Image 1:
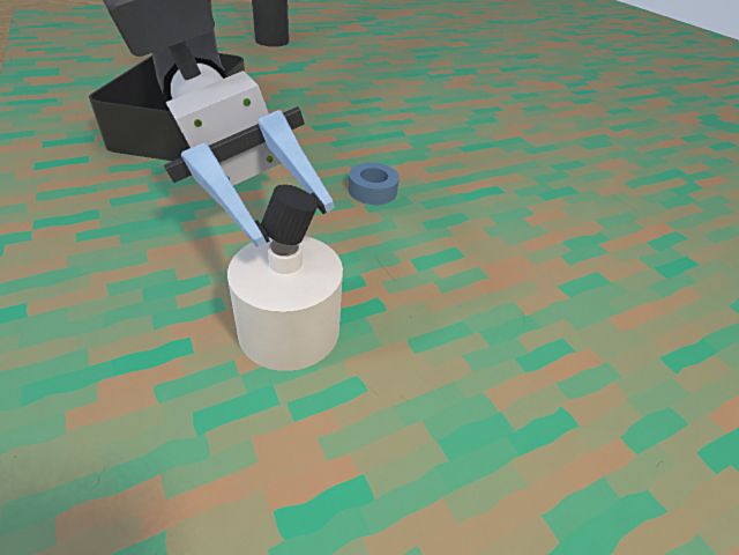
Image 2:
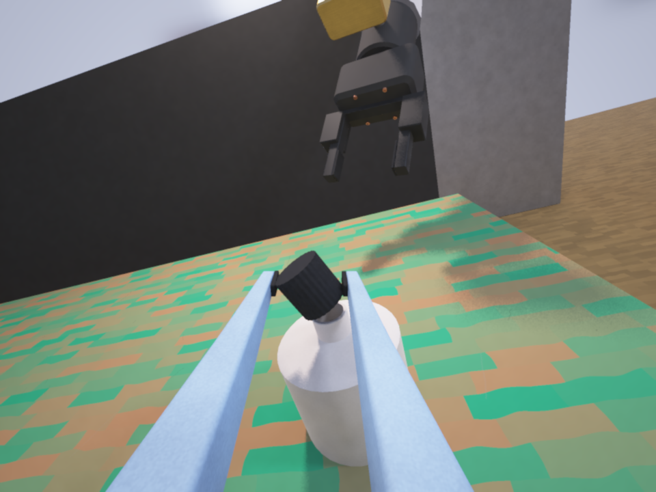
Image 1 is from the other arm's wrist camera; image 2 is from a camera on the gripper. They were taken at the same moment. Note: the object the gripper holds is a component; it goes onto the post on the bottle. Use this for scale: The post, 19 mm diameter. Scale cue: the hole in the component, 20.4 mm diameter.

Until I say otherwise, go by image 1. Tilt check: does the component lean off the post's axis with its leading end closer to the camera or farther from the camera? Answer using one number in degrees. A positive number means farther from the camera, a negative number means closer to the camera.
-4

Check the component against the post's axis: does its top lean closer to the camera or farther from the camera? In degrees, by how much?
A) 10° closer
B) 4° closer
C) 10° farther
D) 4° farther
D

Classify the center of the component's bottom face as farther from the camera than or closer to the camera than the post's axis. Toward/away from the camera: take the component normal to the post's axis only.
Farther

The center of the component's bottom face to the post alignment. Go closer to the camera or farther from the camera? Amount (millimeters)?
Closer, 3 mm

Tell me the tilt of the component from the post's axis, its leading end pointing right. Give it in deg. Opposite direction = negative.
-21
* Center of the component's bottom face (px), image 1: (282, 231)
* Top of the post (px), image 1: (284, 247)
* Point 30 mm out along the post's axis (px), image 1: (282, 202)
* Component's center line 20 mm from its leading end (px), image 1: (294, 201)
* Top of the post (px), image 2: (328, 311)
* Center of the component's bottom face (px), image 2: (324, 301)
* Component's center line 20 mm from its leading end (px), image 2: (298, 271)
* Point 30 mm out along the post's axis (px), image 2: (312, 261)
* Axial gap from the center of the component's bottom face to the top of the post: 9 mm
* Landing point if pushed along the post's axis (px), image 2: (328, 315)
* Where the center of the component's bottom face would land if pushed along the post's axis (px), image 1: (282, 243)

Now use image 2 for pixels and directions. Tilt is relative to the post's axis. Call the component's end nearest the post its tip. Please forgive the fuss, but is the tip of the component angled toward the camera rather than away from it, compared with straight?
Yes

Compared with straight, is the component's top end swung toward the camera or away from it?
The top end is swung away from the camera.
